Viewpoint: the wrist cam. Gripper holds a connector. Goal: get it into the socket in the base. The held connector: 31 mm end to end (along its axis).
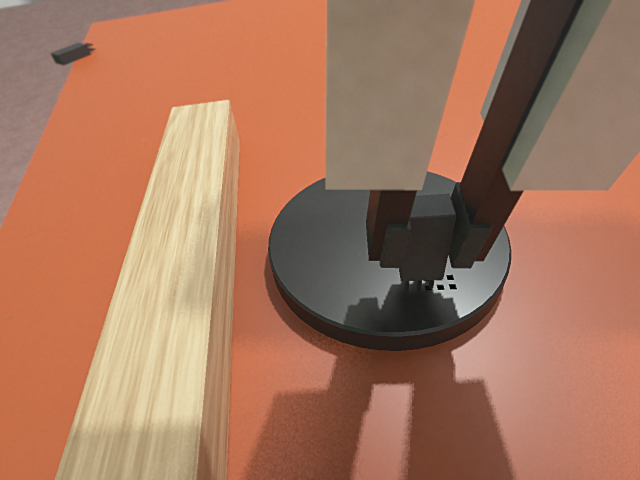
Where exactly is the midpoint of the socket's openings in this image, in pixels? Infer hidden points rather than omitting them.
[439, 282]
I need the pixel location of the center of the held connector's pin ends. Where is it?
[417, 282]
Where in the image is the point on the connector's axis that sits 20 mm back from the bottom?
[424, 235]
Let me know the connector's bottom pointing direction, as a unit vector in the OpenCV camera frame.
[0.10, 0.68, 0.72]
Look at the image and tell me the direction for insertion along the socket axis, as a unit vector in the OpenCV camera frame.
[0.08, 0.71, 0.70]
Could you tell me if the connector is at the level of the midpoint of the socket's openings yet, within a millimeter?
yes
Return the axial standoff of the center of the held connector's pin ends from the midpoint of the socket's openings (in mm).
0.3
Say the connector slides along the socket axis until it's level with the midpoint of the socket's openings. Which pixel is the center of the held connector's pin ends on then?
[417, 283]
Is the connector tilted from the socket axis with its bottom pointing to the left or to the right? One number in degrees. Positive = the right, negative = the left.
0.4
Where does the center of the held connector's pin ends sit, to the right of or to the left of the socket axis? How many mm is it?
6.0 mm left
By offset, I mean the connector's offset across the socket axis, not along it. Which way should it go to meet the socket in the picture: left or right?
Right
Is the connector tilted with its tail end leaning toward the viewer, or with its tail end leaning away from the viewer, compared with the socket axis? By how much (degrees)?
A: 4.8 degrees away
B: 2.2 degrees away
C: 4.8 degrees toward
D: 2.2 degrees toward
D
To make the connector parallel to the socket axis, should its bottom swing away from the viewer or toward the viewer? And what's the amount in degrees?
2.2 degrees toward
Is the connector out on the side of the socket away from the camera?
No
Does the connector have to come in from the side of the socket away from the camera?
No
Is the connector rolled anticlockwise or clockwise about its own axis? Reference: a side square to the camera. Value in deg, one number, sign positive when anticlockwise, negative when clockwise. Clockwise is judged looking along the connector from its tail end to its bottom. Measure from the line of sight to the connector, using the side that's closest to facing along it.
14.7
